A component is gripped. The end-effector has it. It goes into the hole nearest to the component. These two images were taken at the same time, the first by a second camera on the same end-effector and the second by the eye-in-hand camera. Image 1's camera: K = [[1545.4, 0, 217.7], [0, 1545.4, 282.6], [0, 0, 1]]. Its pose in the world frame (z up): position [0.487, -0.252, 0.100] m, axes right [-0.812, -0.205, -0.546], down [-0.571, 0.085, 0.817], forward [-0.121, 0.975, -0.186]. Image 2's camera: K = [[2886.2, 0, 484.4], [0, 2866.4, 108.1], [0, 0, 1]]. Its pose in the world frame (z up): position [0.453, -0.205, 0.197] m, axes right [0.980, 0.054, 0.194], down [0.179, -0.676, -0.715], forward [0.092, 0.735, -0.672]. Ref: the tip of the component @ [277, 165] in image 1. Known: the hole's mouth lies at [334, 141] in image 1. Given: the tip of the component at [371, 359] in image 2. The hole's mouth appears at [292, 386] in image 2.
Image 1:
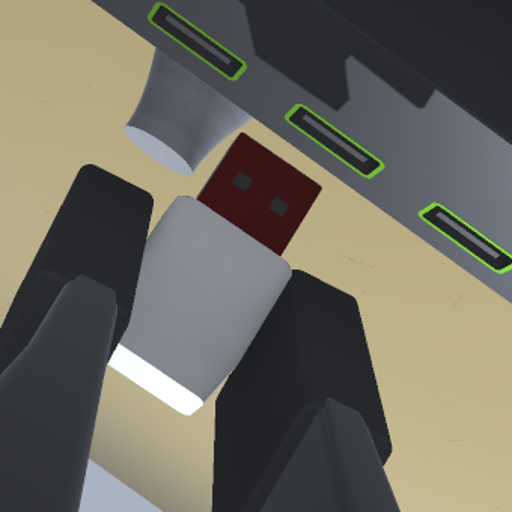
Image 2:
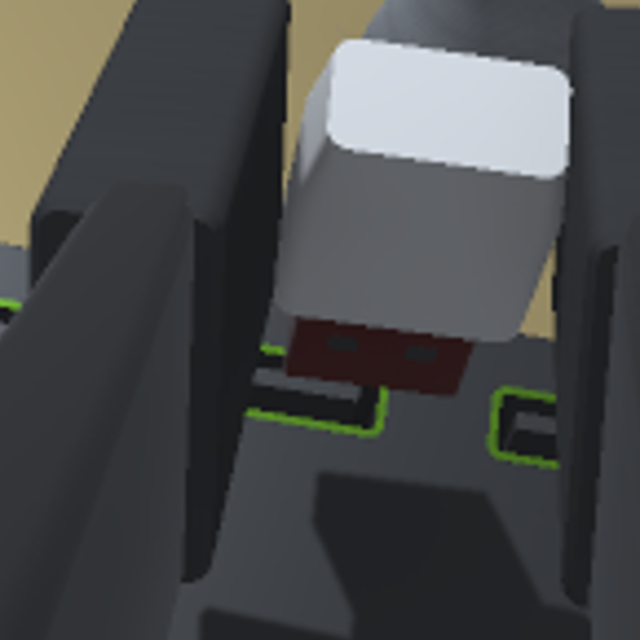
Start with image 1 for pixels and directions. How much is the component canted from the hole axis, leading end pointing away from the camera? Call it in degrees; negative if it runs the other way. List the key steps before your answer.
Leading end at [277, 165]
30 mm back along its center line: [152, 361]
If it were straight, that would be at [150, 363]
The difference has a component of 2.9 px towards the camera
At about 2.66 px/mm, that's 2.9 / 2.66 = 1.1 mm
Its rear end leans asin(1.1 / 30) = 2° that way, so its leading end points away from the camera
So: 2

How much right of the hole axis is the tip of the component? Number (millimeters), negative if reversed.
-4.4

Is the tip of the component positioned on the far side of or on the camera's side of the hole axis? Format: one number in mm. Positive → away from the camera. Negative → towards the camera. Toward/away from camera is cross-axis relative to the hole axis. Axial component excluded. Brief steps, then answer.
Image 1: leading end at [277, 165], hole at [334, 141]
Image 2: leading end at [371, 359], hole at [292, 386]
Let g be the gap along the axis, d the offset away from image 1's camera, and s the offset to the right in image 1
s ≈ -4.4 mm
In image 1 it looks 6.1 mm out along the axis: 0.88 g + 0.47 d + 0.01 s = 6.1
In image 2 it looks 3.1 mm out along the axis: 0.51 g + 0.84 d - 0.19 s = 3.1
Solving: g = 8.2 mm, d = -2.3 mm
So: -2.3

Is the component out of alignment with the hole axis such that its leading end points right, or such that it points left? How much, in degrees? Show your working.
Leading end at [277, 165]
30 mm back along its center line: [152, 361]
If it were straight, that would be at [150, 363]
The difference has a component of 0.8 px right
At about 8.76 px/mm, that's 0.8 / 8.76 = 0.1 mm
Its rear end leans asin(0.1 / 30) = 0° that way
So: 0°

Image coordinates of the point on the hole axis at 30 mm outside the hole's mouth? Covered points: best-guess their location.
[214, 333]

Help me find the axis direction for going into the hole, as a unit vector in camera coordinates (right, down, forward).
[0.50, -0.79, 0.37]

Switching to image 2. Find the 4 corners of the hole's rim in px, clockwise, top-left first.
[211, 342], [382, 372], [374, 430], [201, 401]

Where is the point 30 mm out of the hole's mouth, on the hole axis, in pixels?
[353, 149]

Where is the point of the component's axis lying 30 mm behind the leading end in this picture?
[445, 124]

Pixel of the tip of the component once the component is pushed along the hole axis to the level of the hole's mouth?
[354, 417]

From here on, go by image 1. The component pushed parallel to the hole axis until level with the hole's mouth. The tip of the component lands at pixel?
[309, 114]

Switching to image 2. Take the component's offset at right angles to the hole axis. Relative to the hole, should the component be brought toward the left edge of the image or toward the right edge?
It should be brought toward the left edge.

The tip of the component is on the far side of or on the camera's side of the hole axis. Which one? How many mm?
camera's side, 1.1 mm

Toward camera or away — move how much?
1.1 mm away from the camera.
